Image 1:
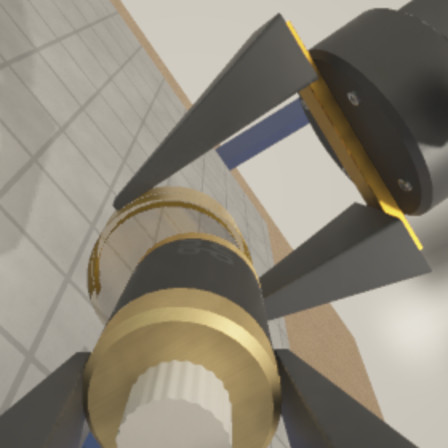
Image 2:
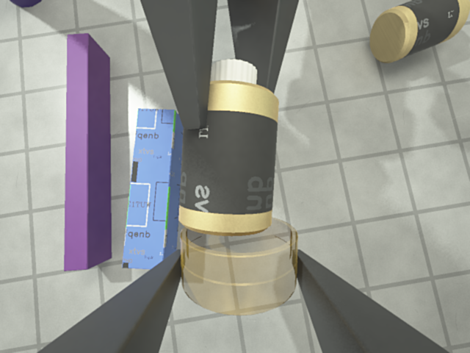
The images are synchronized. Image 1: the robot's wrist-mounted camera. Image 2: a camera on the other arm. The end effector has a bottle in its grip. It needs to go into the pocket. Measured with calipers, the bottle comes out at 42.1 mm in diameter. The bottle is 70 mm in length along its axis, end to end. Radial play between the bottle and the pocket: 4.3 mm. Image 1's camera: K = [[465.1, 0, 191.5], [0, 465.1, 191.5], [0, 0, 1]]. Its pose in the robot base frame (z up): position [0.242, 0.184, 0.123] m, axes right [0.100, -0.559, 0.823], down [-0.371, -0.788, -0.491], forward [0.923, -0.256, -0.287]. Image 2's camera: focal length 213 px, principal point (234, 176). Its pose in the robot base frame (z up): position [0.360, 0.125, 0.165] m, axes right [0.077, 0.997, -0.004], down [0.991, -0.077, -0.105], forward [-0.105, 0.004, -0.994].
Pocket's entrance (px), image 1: (170, 280)
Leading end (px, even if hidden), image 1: (195, 292)
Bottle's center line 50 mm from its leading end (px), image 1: (182, 384)
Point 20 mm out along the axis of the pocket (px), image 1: (170, 307)
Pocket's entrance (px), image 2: (238, 228)
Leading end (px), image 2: (225, 223)
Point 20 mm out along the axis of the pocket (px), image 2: (238, 188)
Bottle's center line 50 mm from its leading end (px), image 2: (231, 114)
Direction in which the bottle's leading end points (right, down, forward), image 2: [-0.06, 1.00, 0.03]
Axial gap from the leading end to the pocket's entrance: 4.6 mm
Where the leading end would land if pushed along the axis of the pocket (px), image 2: (225, 232)
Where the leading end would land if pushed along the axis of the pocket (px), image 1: (194, 287)

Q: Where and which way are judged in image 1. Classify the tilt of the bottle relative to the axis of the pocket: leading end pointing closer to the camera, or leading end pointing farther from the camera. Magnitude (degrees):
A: 0 degrees

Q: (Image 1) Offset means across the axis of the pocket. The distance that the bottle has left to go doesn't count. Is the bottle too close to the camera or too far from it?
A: Too far

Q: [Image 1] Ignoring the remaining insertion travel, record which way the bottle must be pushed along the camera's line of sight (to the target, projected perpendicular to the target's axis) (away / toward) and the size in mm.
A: Toward, 2.7 mm

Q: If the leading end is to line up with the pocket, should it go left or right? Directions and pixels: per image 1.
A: Left

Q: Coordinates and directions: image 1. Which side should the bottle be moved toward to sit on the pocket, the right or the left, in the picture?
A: left

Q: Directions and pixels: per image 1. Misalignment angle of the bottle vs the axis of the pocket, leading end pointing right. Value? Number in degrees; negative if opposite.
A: +6

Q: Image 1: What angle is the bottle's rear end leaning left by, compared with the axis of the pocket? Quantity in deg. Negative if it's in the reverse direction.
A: +6

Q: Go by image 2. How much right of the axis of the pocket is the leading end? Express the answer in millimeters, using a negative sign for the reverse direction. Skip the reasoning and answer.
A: -6.4

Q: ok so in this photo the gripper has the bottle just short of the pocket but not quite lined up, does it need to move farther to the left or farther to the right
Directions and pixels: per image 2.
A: farther to the right
